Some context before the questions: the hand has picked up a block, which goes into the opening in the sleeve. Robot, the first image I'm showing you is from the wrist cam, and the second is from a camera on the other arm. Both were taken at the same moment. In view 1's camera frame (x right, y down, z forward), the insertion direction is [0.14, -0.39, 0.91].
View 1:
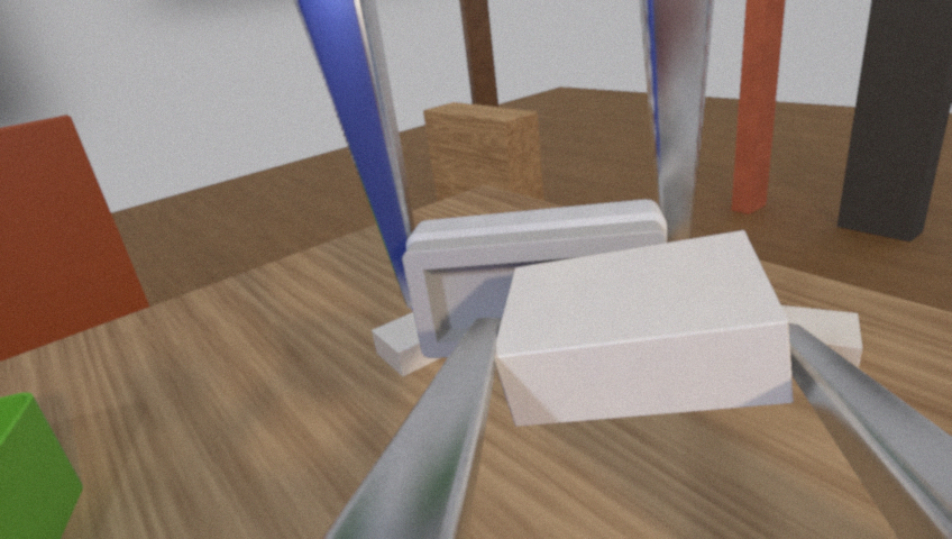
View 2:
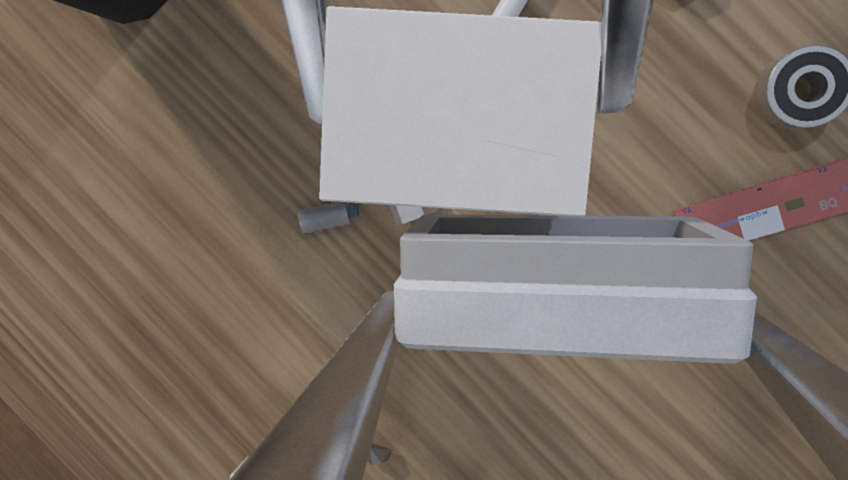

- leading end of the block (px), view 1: [629, 282]
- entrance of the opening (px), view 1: [534, 299]
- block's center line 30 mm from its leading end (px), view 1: [635, 355]
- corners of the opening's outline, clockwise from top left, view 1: [423, 269], [645, 251], [648, 330], [437, 342]
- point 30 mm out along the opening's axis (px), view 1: [528, 359]
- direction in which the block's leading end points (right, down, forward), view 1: [0.18, -0.48, 0.86]
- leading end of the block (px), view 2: [450, 206]
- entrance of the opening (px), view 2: [560, 226]
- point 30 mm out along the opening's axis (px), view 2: [566, 88]
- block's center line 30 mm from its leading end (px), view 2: [459, 65]
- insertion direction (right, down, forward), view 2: [0.01, 0.98, 0.20]
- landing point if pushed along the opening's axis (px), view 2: [450, 229]
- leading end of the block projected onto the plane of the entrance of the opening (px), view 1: [627, 274]

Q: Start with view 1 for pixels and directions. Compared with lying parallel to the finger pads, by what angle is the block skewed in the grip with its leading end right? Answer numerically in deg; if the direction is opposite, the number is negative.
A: 4

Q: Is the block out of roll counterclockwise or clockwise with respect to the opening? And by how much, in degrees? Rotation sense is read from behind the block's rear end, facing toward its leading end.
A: counterclockwise, 7 degrees

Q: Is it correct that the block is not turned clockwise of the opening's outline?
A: Yes

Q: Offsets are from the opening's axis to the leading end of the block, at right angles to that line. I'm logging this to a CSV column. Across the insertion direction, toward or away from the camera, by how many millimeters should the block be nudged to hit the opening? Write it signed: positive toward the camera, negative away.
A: -6.0

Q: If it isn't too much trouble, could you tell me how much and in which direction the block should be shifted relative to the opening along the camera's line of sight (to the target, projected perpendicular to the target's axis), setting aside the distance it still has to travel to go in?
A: 6.0 mm away from the camera

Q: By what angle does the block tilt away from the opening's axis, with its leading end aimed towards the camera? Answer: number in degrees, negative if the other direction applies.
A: 5

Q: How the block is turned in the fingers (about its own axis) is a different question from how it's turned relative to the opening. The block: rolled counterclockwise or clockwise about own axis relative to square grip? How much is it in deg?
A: counterclockwise, 13 degrees

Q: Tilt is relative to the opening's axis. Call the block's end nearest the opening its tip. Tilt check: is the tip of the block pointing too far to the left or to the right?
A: right

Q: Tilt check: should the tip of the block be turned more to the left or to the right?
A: left
